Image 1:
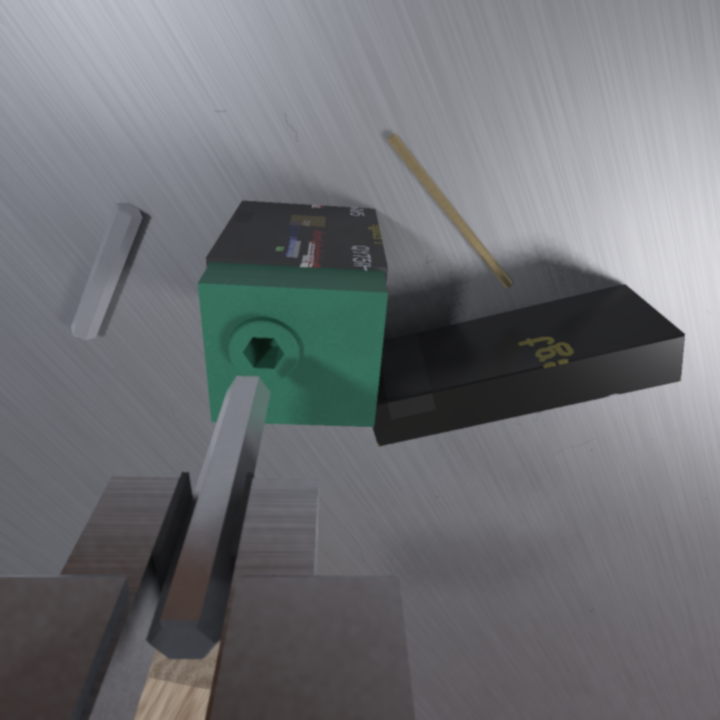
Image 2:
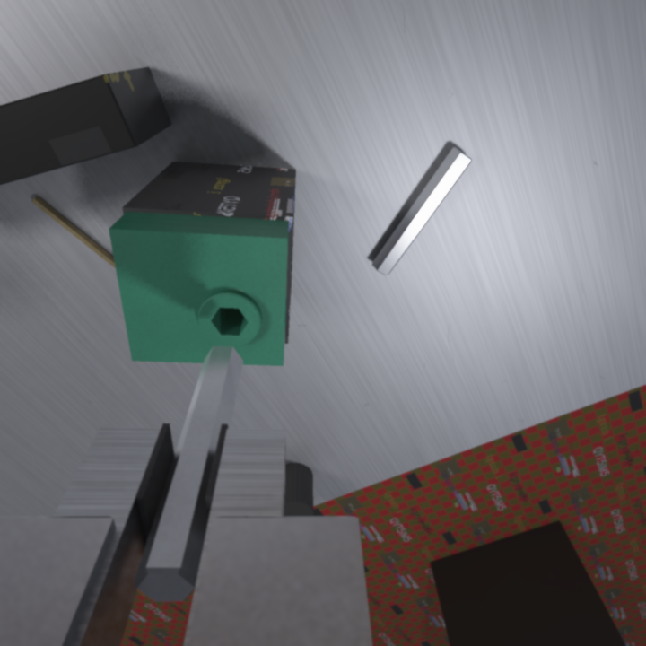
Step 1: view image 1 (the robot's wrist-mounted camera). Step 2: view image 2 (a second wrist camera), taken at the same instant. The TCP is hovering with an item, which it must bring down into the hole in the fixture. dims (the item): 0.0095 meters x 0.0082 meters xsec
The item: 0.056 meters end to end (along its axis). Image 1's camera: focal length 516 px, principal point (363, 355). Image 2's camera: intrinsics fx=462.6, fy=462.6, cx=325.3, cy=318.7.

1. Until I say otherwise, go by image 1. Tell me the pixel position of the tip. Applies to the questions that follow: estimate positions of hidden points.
(249, 390)

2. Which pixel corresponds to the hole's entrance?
(263, 353)

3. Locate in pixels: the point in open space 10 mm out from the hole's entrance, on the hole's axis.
(258, 375)

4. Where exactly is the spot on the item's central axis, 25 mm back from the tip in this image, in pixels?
(228, 470)

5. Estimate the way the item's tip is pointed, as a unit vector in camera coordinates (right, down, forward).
[-0.04, -0.51, 0.86]

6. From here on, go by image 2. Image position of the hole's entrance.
(229, 321)

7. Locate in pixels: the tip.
(224, 358)

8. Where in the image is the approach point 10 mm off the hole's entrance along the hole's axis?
(224, 341)

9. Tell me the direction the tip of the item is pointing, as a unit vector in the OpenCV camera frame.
[-0.04, -0.51, 0.86]

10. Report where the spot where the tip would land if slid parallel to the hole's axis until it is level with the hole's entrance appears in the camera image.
(233, 323)

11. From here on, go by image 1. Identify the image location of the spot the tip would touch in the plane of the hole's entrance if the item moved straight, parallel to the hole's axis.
(259, 351)

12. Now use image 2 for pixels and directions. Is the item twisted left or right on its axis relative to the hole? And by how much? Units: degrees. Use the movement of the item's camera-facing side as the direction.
1° left

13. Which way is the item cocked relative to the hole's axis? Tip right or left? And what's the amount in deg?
0°

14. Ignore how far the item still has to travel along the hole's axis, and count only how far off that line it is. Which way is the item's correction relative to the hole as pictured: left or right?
Left

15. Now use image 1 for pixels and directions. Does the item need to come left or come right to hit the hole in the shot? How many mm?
Right, 1.1 mm

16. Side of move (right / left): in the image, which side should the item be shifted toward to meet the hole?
Right
